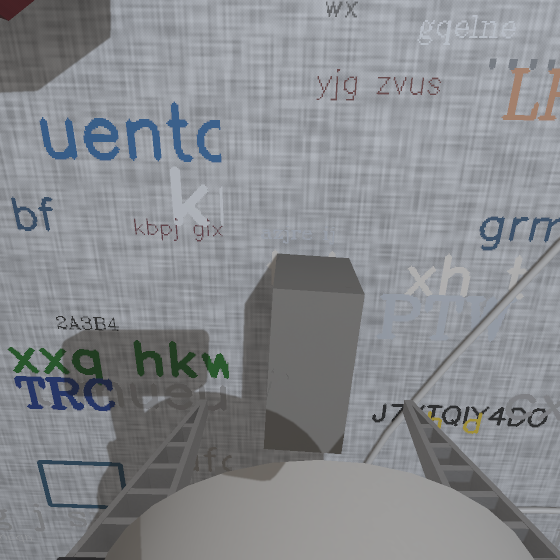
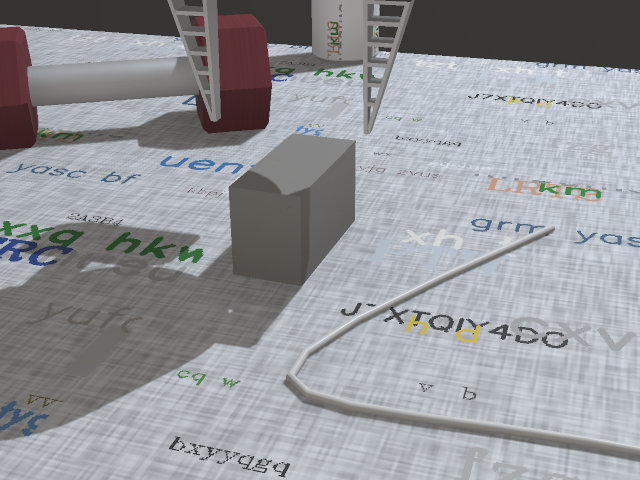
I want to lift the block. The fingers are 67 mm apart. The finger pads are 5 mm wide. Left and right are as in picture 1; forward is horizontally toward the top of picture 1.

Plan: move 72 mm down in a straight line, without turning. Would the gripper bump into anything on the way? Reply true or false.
true
